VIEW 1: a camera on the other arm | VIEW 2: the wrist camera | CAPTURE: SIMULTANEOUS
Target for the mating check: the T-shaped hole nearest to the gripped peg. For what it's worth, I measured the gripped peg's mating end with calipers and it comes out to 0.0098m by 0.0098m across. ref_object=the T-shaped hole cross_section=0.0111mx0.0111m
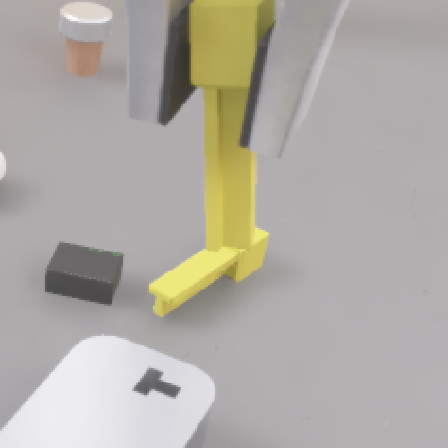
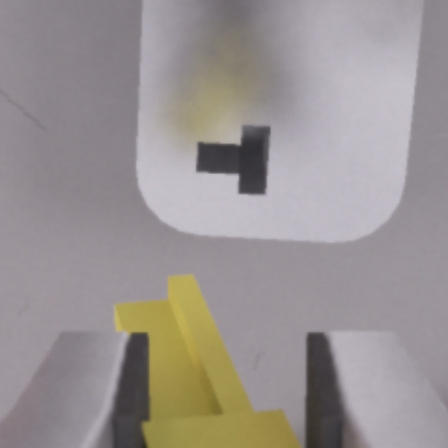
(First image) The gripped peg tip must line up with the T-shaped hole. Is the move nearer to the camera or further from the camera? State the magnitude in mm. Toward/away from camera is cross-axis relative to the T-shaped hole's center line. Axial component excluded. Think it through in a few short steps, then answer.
The first image: leading end at [232, 245], T-shaped hole at [159, 385]
The second image: leading end at [153, 311], T-shaped hole at [232, 159]
Let g be the gap along the axis, d the offset away from the first image's camera, and s the offset to the right in the first image
s ≈ 11.2 mm
In the first image it looks 35.7 mm out along the axis: 0.75 g + 0.66 d - 0.02 s = 35.7
In the second image it looks 18.9 mm out along the axis: 0.27 g + 0.94 d + 0.21 s = 18.9
Solving: g = 43.4 mm, d = 5.1 mm
Answer: 5.1 mm nearer
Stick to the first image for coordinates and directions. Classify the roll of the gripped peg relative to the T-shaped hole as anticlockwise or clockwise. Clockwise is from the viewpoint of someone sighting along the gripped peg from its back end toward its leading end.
anticlockwise
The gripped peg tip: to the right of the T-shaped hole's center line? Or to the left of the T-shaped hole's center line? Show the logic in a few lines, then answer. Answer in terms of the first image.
Leading end at [232, 245], T-shaped hole at [159, 385]
Gap along the axis ≈ 43.3 mm
Pushed straight in, it lands at [202, 381]
Its miss has a component of 41.6 px to the right
Scale that way ≈ 3.73 px/mm
Offset = 41.6 / 3.73 = 11.2 mm
Answer: right
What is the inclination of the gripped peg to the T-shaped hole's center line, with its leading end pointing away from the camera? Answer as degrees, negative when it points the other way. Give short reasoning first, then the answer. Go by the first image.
If it were straight, the gripped peg would be seen about 58° from end-on
It's seen about 63° from end-on
Its back end leans 63 - 58 = 5° further from the camera, so its leading end points nearer to the camera
Answer: -5
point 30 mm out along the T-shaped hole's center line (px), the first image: [175, 294]
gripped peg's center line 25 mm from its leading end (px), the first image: [232, 142]
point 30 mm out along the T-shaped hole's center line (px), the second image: [232, 221]
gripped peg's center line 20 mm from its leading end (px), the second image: [179, 385]
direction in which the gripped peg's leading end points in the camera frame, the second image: [-0.20, -0.34, 0.92]
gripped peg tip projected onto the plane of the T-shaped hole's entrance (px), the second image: [169, 205]
